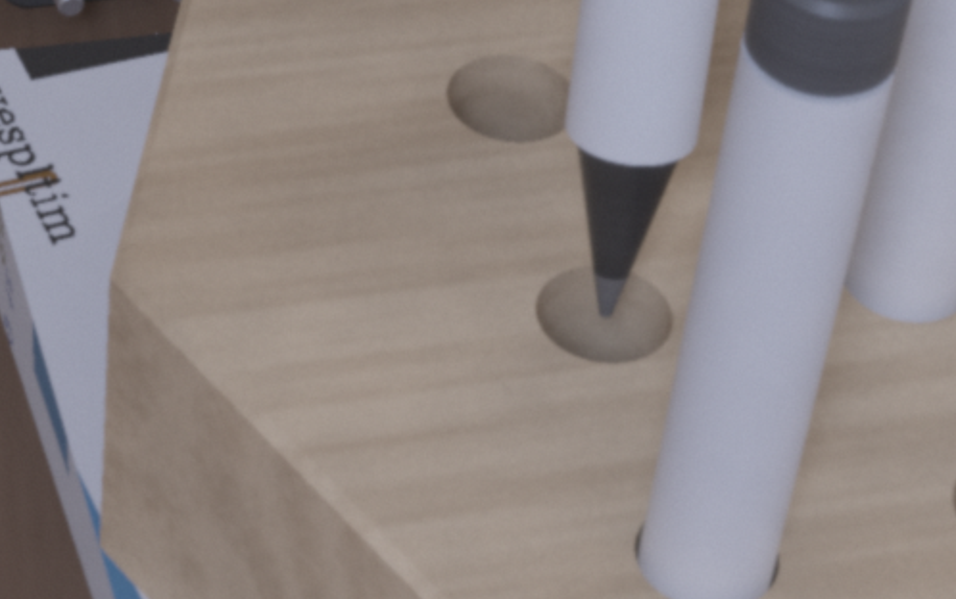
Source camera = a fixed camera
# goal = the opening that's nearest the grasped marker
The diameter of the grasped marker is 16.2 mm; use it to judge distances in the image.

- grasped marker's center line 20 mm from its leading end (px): (624, 179)
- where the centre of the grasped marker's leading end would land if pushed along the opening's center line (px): (605, 315)

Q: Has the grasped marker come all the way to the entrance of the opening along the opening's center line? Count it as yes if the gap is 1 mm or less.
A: yes

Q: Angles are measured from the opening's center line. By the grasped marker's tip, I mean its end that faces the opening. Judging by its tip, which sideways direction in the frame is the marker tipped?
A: Right

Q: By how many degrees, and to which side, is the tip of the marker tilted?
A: 2° to the right
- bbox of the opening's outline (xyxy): [535, 265, 672, 363]
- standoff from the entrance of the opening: 0 mm
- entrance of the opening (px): (604, 314)

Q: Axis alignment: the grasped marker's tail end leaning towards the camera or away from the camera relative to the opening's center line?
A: away

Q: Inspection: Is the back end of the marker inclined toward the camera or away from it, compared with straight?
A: The back end is inclined 10° away from the camera.
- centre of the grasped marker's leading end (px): (605, 314)
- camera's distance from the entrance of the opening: 46.2 cm
